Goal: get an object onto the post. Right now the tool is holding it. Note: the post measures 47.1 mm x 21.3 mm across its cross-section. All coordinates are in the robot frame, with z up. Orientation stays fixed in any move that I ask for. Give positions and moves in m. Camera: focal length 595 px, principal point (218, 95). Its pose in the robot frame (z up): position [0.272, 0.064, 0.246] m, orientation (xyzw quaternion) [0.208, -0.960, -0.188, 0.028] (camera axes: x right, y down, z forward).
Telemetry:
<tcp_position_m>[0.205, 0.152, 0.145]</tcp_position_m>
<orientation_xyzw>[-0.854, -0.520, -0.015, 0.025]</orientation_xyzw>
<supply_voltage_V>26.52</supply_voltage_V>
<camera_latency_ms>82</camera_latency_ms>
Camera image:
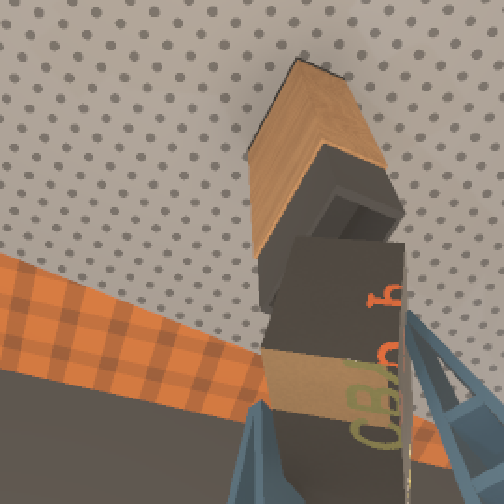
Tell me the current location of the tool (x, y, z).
[0.205, 0.152, 0.145]
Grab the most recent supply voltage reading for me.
26.52 V
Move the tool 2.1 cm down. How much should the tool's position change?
[0.000, 0.000, -0.021]
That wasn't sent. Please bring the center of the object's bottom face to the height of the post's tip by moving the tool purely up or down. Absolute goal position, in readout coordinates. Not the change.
[0.205, 0.152, 0.118]
